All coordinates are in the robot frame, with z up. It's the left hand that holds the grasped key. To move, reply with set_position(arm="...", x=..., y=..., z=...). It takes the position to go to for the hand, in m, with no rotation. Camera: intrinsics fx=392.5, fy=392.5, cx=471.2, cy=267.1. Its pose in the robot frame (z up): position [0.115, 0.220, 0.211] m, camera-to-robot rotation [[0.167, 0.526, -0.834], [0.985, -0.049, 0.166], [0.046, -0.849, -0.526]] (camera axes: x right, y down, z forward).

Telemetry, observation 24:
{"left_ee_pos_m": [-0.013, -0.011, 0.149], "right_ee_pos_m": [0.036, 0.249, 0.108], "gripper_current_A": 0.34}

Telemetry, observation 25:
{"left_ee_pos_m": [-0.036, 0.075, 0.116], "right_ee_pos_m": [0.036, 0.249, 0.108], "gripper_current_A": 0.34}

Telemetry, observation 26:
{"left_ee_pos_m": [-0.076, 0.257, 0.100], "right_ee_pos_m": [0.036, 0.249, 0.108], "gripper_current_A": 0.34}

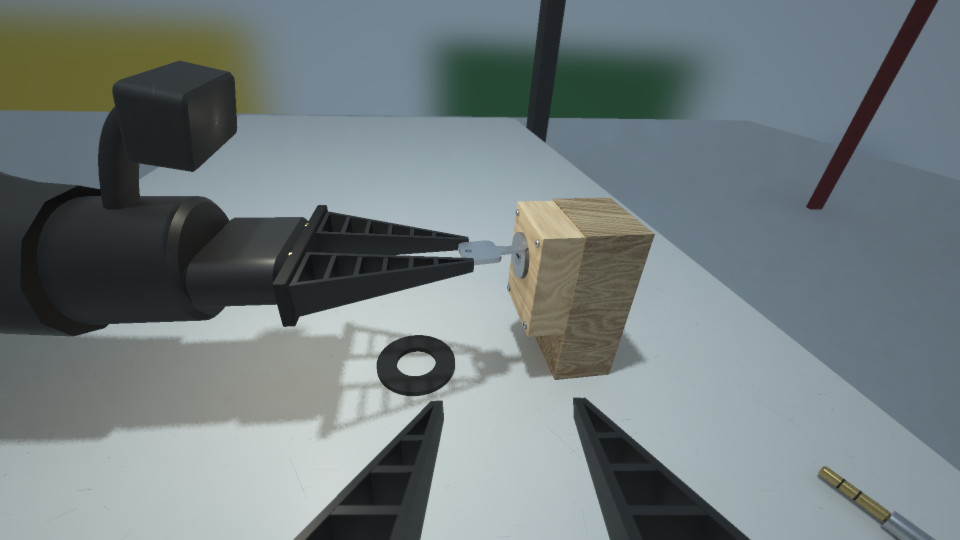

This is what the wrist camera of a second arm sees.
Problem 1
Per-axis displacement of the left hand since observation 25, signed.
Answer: [-0.040, 0.182, -0.016]
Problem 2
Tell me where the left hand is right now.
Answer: [-0.076, 0.257, 0.100]
